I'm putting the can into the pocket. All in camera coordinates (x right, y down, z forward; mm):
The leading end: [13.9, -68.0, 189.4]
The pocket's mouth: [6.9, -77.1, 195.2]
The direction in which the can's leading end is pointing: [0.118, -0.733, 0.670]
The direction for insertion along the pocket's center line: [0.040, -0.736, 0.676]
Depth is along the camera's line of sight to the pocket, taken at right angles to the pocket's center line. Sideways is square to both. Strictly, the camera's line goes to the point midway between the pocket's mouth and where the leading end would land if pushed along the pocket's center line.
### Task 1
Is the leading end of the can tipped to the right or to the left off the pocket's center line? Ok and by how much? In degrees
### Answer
4° right
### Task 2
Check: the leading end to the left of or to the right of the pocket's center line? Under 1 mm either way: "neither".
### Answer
Right
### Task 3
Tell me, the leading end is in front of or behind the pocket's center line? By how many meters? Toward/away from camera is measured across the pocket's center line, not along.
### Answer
0.0022 m behind
